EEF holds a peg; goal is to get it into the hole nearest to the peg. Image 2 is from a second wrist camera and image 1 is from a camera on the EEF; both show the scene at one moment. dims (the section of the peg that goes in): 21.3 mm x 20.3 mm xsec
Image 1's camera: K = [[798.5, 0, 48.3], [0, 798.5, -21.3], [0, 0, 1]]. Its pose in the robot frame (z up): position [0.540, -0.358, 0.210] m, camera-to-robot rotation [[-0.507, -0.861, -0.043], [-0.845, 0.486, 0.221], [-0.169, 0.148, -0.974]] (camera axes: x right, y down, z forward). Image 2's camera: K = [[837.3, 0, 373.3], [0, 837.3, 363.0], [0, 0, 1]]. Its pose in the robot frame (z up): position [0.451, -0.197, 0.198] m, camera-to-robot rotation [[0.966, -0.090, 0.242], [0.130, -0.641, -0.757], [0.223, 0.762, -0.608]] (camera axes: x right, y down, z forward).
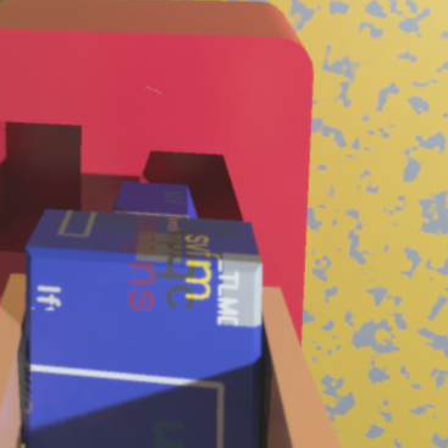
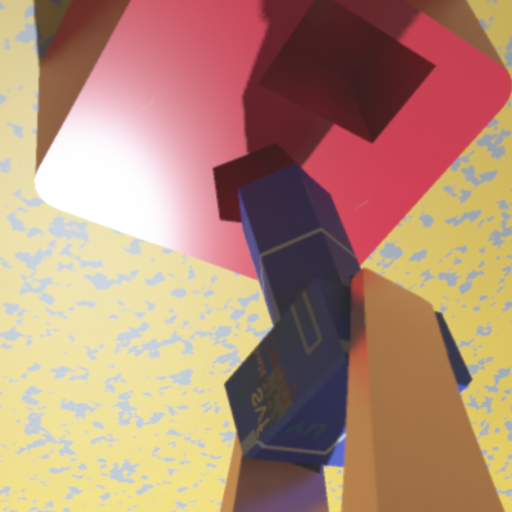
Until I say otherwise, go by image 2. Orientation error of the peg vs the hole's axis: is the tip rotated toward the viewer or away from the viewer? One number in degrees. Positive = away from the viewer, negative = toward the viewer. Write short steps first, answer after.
Tip at (280, 200)
30 mm back along its center line: (317, 303)
If it were straight, that would be at (303, 298)
The difference has a component of 8.7 px away from the viewer
At about 3.42 px/mm, that's 8.7 / 3.42 = 2.5 mm
Its back end leans asin(2.5 / 30) = 5° that way, so its tip points toward the viewer
Answer: -5
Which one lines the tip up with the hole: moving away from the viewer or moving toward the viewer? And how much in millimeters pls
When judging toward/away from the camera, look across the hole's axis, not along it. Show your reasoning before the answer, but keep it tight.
Image 2: tip at (280, 200), hole at (262, 189)
Image 1: tip at (154, 225), hole at (185, 199)
Let g be the gap along the axis, d the offset away from image 2's camera, and s the offset to the right in image 2
s ≈ 3.5 mm
In image 2 it looks 3.0 mm out along the axis: 0.63 g + 0.77 d - 0.01 s = 3.0
In image 1 it looks 5.6 mm out along the axis: 0.4 g - 0.61 d - 0.68 s = 5.6
Solving: g = 11.5 mm, d = -5.5 mm
Answer: Away, 5.5 mm
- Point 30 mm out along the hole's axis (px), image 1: (185, 267)
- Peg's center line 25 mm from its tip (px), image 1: (149, 273)
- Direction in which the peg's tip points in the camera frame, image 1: [0.16, -0.03, 0.99]
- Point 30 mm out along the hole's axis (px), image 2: (282, 280)
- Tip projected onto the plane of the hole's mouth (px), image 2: (272, 167)
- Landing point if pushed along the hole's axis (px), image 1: (156, 202)
